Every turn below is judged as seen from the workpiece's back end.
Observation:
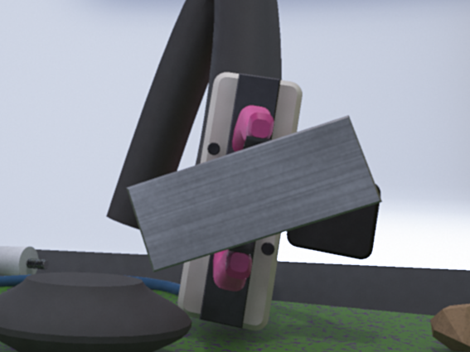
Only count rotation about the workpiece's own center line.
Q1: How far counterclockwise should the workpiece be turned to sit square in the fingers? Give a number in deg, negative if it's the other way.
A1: 28
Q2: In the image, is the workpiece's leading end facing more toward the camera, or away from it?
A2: toward
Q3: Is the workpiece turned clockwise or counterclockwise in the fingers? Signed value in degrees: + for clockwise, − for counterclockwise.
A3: 28
